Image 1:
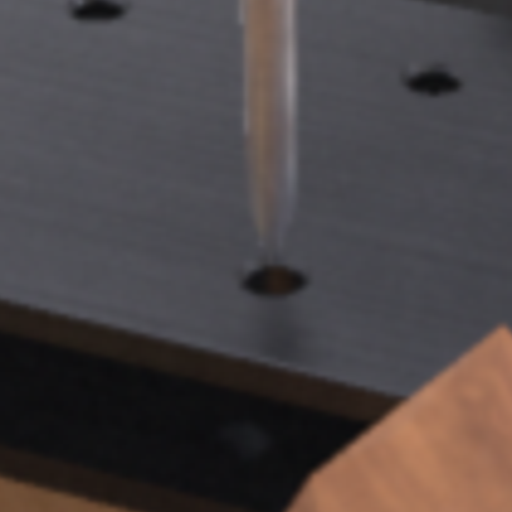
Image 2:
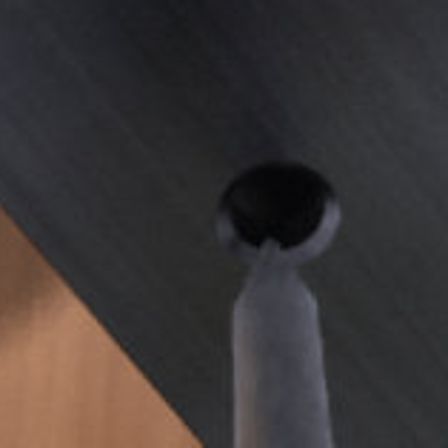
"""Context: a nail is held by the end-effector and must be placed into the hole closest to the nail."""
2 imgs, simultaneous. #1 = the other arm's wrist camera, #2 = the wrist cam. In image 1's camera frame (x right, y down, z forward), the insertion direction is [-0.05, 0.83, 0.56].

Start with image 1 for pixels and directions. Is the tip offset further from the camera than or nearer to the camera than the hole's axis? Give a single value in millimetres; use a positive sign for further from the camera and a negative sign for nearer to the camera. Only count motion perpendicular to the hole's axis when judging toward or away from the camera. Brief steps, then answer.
Image 1: tip at x=272, y=262, hole at x=274, y=275
Image 2: tip at x=270, y=243, hole at x=278, y=216
Let g be the gap along the axis, d the offset away from image 1's camera, and s the offset to the right in image 1
s ≈ -0.2 mm
In image 1 it looks 1.5 mm out along the axis: 0.82 g + 0.58 d = 1.5
In image 2 it looks 1.9 mm out along the axis: 0.51 g - 0.71 d + 0.48 s = 1.9
Solving: g = 2.5 mm, d = -1.0 mm
Answer: -1.0
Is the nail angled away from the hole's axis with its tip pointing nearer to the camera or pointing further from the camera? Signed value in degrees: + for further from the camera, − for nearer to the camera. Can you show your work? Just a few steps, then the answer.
Tip at x=272, y=262
30 mm back along its center line: x=268, y=44
If it were straight, that would be at x=263, y=41
The difference has a component of 2.7 px nearer to the camera
At about 4.51 px/mm, that's 2.7 / 4.51 = 0.6 mm
Its rear end leans asin(0.6 / 30) = 1° that way, so its tip points further from the camera
Answer: +1
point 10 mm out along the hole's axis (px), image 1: x=271, y=205
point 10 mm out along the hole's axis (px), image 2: x=283, y=294
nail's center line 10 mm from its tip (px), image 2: x=275, y=329
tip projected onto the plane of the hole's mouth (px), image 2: x=269, y=225
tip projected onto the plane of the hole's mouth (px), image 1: x=272, y=280
